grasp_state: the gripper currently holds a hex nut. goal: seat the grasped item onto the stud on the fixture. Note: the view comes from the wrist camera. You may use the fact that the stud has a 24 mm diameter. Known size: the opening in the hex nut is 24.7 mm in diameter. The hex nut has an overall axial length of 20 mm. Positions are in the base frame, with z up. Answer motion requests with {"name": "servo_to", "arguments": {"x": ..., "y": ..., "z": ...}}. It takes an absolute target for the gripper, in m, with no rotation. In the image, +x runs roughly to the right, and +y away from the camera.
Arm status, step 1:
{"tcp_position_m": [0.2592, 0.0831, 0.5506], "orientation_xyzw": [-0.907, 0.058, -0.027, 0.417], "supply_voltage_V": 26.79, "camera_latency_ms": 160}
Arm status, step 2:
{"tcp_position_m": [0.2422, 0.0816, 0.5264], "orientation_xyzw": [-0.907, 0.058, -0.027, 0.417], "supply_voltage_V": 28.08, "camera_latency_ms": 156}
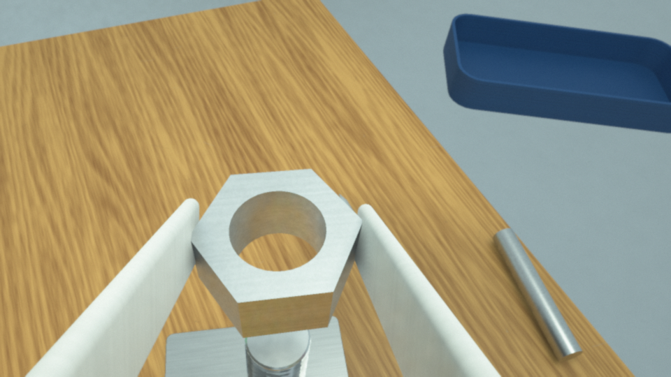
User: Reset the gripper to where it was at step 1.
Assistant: {"name": "servo_to", "arguments": {"x": 0.2592, "y": 0.0831, "z": 0.5506}}
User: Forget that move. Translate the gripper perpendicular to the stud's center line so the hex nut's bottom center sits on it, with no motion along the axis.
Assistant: {"name": "servo_to", "arguments": {"x": 0.2428, "y": 0.0809, "z": 0.5264}}
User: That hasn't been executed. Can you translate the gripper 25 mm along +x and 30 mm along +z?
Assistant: {"name": "servo_to", "arguments": {"x": 0.2672, "y": 0.0816, "z": 0.5564}}
